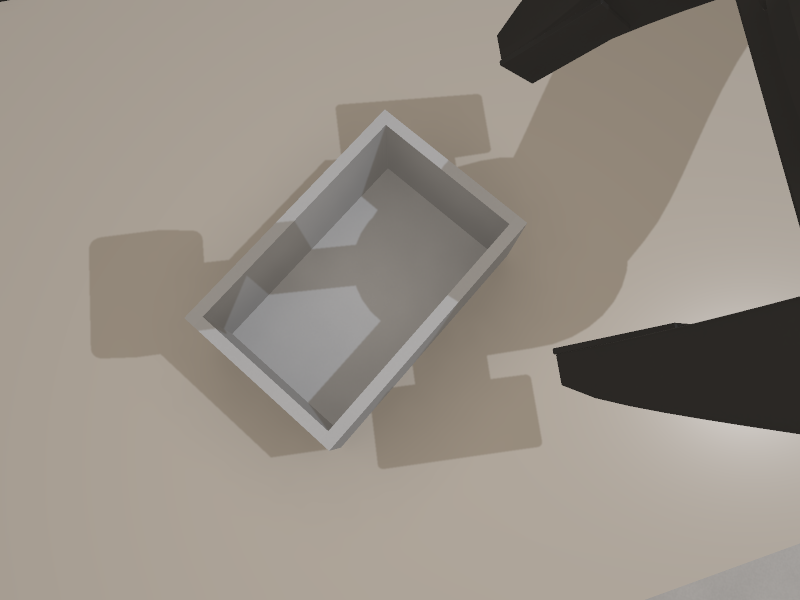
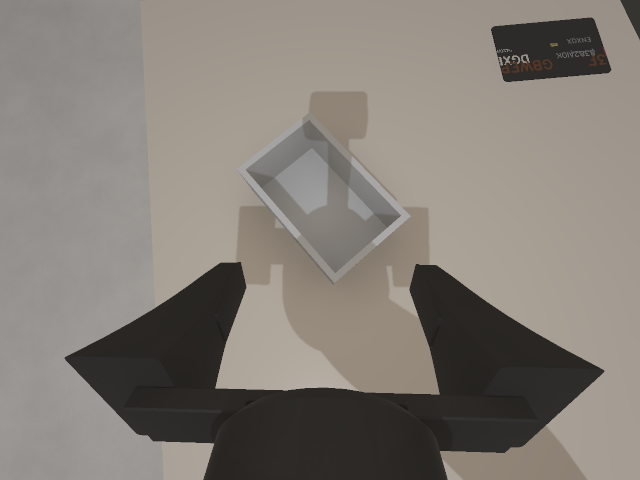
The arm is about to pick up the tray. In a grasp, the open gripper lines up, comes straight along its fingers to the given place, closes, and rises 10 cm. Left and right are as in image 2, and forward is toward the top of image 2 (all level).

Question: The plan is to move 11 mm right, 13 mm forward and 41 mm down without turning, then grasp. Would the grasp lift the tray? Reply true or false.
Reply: false

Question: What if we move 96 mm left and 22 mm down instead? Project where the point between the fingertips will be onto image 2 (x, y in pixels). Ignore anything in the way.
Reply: [157, 278]

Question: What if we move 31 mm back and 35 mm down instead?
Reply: [327, 333]
